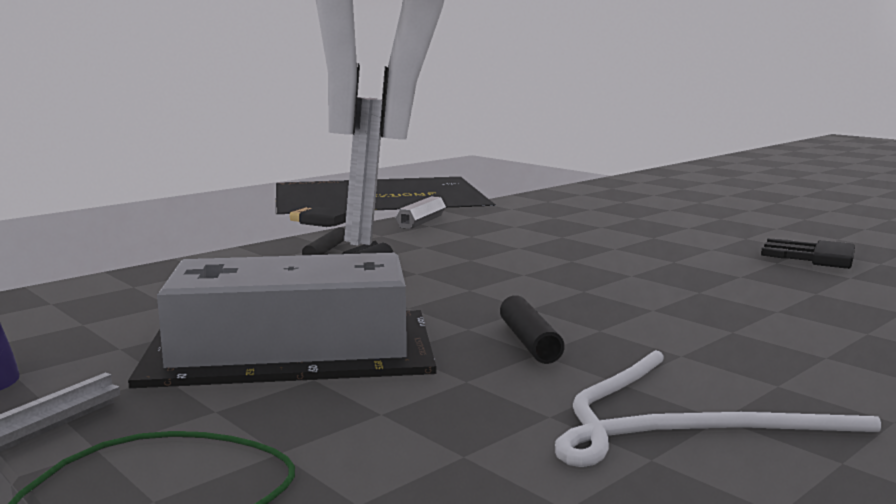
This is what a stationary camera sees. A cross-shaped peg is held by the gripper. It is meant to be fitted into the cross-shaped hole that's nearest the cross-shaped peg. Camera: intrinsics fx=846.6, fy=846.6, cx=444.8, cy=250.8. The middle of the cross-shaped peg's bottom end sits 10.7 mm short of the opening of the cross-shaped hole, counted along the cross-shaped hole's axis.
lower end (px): (358, 242)
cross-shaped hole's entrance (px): (369, 266)
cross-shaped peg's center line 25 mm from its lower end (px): (362, 184)
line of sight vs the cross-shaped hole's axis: 74°
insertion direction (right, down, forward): [0.00, 0.97, 0.25]
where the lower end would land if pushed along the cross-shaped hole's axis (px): (358, 266)

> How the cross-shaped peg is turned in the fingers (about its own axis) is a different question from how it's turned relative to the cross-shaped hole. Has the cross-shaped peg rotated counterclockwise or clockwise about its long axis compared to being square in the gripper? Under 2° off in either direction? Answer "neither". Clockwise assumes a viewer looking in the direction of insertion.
clockwise

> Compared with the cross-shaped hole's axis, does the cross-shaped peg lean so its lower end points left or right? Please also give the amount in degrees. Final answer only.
6° left

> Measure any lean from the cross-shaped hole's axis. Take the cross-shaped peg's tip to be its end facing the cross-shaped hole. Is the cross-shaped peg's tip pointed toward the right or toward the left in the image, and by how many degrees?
Toward the left, 6°

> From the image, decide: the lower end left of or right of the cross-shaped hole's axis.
left

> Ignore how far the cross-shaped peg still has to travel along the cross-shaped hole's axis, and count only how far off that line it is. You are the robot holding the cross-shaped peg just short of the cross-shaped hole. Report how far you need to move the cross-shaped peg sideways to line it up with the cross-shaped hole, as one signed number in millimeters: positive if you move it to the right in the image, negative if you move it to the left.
+4.5 mm

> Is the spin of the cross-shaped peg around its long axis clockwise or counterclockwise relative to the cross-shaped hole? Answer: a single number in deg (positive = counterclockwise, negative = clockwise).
-18

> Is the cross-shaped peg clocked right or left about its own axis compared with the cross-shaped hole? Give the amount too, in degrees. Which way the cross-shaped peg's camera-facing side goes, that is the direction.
18° left

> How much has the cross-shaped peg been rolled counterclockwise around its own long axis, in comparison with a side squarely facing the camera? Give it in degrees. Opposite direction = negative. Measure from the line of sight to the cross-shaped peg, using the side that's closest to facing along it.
-16
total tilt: 6°
